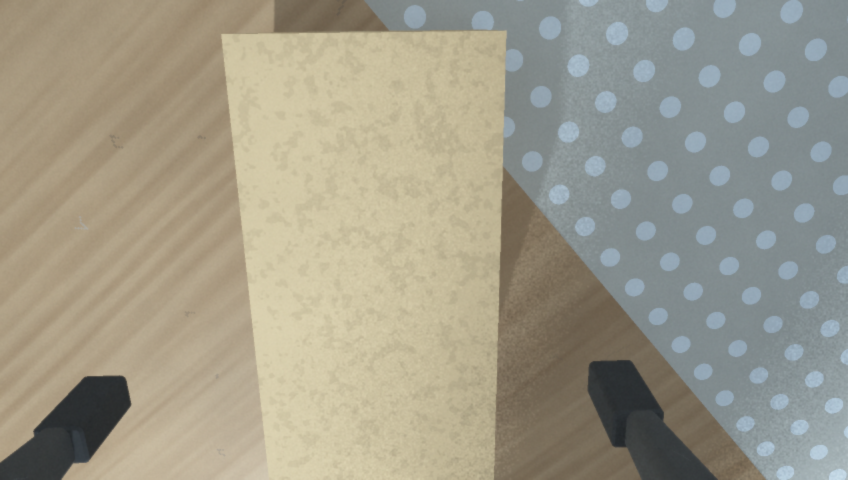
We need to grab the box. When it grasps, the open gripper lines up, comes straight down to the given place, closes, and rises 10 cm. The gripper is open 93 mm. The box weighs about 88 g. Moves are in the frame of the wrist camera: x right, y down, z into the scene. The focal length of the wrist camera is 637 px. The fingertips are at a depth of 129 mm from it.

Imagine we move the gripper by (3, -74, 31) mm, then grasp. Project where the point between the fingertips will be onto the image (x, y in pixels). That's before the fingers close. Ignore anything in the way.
(380, 62)

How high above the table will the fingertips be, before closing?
26 mm

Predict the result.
It's held firmly, and lifts cleanly.

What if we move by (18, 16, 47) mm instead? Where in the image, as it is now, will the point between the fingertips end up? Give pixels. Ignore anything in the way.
(439, 402)

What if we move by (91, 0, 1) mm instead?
(802, 382)
